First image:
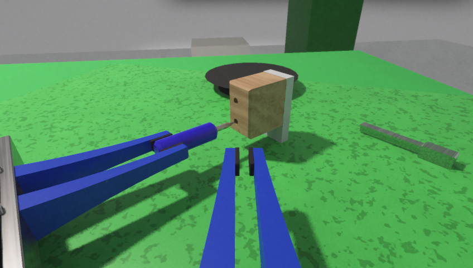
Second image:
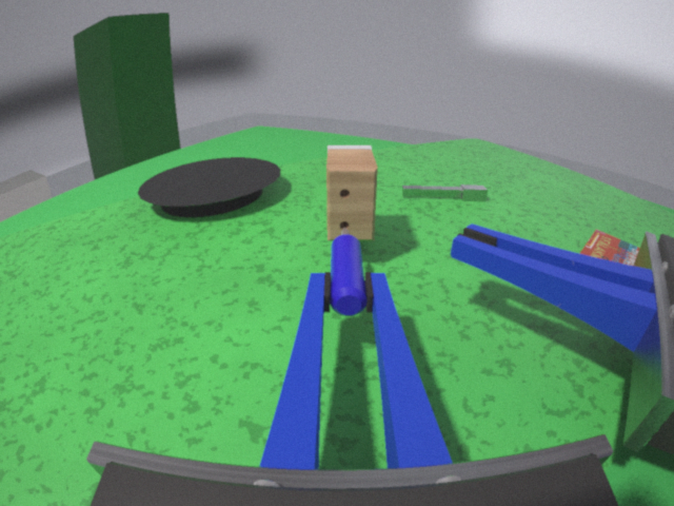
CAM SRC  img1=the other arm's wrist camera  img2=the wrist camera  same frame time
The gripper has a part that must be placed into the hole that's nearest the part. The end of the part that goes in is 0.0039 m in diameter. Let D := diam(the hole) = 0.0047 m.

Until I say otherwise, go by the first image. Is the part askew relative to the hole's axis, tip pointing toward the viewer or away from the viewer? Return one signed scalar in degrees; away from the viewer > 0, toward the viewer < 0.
+0.2
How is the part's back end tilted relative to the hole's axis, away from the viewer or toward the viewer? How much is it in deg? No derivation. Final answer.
0.2° toward
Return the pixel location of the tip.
(233, 122)
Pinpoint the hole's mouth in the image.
(235, 121)
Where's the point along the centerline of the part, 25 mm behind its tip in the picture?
(205, 133)
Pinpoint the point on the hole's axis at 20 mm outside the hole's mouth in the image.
(213, 130)
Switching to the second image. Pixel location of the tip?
(344, 227)
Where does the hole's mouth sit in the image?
(344, 225)
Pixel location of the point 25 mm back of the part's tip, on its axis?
(346, 253)
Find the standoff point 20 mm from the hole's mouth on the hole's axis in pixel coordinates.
(345, 245)
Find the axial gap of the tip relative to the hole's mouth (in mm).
2
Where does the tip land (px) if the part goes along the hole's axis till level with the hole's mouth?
(344, 225)
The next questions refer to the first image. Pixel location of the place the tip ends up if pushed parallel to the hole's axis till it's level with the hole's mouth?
(236, 121)
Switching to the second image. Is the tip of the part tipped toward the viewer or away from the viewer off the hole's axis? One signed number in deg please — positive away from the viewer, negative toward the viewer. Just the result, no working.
+0.1
